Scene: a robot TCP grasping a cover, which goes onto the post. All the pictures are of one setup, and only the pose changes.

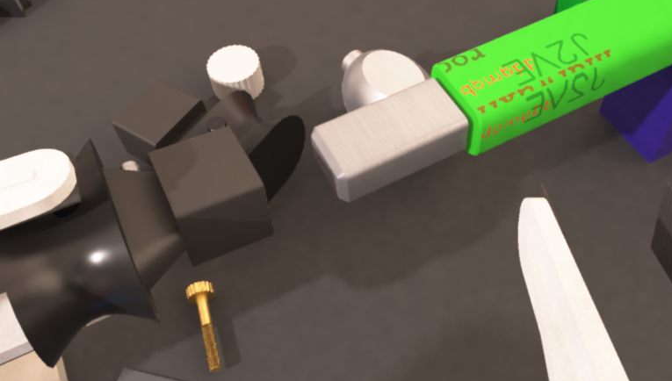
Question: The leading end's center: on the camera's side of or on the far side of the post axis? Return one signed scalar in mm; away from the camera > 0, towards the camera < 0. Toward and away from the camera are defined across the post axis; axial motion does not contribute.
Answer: -2

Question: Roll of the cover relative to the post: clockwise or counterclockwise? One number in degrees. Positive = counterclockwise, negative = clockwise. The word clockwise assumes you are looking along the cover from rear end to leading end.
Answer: 9.2

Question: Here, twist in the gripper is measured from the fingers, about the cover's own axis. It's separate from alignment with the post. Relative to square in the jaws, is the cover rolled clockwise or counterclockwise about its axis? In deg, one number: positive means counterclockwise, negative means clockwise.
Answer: 0.0

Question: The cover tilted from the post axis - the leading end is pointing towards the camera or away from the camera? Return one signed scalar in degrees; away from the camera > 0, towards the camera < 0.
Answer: 3.6

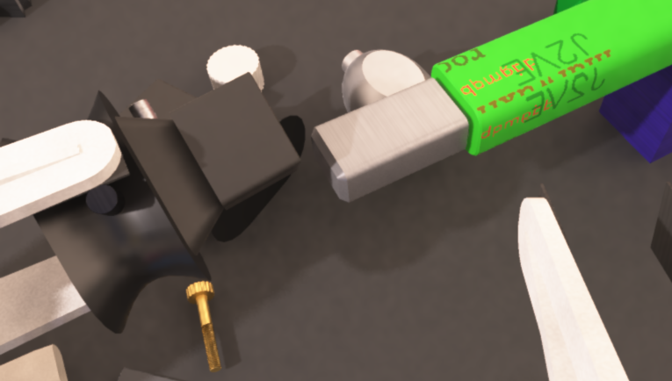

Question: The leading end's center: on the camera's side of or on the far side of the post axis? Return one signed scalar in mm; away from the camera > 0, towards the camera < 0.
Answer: -6

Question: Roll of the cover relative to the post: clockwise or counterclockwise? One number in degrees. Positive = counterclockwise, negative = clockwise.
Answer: -30.8

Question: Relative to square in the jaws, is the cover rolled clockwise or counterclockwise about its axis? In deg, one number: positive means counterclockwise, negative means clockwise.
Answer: -30.7

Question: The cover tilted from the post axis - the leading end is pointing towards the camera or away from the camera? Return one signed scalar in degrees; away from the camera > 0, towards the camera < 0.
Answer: -2.4

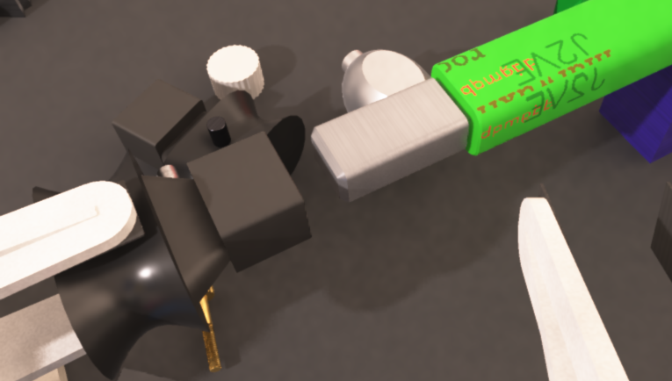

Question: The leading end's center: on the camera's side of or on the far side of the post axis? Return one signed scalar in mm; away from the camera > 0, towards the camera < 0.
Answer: 0

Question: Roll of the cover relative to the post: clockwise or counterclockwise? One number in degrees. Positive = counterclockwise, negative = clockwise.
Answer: 0.0

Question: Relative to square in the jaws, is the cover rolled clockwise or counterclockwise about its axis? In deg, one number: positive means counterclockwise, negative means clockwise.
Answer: 0.0

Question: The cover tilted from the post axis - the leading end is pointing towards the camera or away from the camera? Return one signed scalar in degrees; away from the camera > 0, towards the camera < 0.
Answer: 0.0

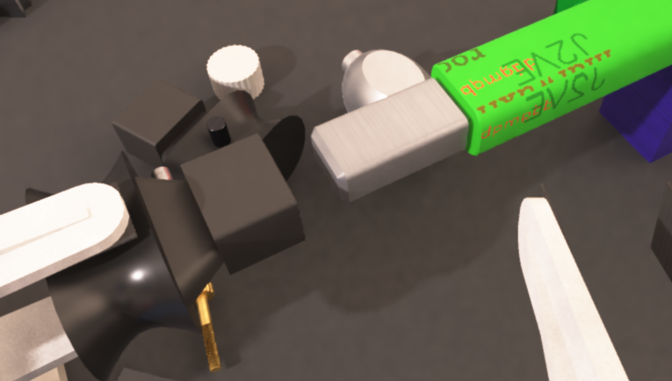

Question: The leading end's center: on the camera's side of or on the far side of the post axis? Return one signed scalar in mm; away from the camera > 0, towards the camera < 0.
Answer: 0

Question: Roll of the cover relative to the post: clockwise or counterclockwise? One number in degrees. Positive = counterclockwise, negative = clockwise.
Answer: 0.0

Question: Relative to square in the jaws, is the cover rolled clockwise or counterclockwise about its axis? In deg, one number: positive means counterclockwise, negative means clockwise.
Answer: 0.0

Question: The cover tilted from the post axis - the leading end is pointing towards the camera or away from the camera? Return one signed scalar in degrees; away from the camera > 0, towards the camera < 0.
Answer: 0.0

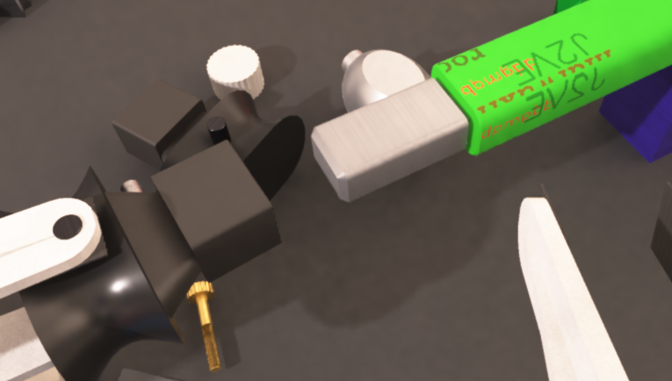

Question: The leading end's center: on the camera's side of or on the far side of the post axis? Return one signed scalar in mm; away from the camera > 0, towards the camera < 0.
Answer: 3

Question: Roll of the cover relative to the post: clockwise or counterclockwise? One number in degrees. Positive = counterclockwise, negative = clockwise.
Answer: 0.0

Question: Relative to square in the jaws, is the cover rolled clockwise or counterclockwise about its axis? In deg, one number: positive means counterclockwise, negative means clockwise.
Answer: -0.1

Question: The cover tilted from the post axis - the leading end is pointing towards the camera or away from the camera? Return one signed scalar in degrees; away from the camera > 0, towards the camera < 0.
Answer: 3.7

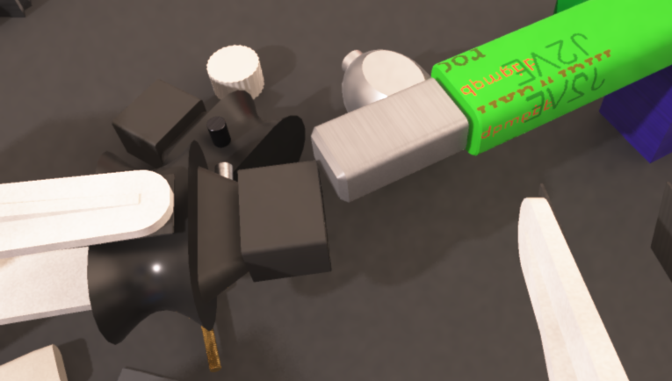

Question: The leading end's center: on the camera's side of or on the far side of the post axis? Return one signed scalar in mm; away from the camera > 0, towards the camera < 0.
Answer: 5

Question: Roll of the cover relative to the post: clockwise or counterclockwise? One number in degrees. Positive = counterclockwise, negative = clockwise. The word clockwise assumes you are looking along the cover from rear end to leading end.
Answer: -3.6

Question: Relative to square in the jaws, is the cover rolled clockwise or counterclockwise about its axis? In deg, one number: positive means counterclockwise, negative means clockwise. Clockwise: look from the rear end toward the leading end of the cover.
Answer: 0.0

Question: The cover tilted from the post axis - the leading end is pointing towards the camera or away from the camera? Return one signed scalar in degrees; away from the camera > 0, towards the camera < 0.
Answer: -11.0

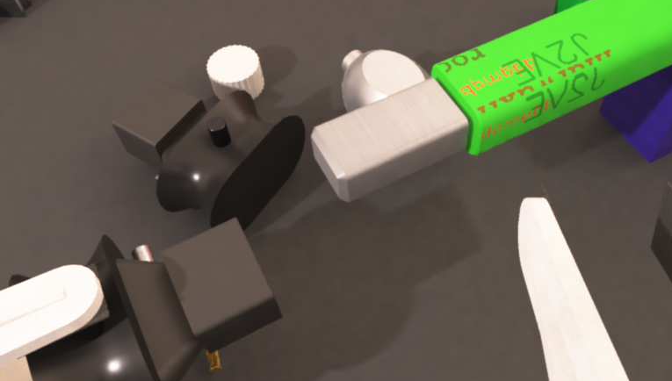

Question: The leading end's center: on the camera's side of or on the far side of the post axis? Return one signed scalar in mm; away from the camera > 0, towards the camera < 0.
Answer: 11

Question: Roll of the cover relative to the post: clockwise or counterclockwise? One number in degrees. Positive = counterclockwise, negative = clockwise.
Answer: -7.1

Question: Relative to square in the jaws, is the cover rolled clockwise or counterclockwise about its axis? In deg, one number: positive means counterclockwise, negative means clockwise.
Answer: -14.8

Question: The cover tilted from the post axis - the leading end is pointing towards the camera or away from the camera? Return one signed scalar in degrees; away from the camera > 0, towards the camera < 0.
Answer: -1.3

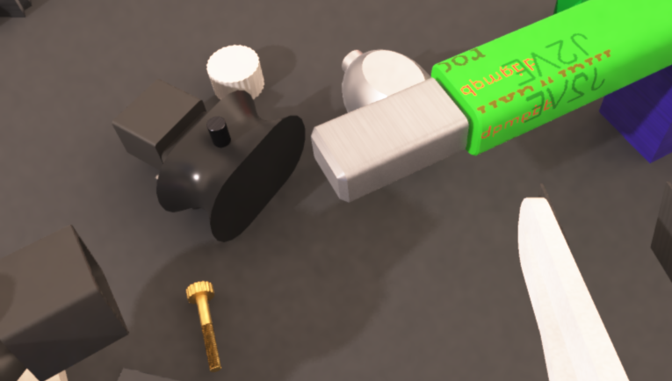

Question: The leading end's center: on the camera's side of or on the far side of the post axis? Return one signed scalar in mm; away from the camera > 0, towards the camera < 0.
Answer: 0

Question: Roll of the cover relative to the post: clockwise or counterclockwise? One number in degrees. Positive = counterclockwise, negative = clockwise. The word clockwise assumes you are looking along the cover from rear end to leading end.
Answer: 12.3

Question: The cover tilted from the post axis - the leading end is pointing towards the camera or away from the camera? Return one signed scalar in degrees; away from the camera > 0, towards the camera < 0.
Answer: 3.9
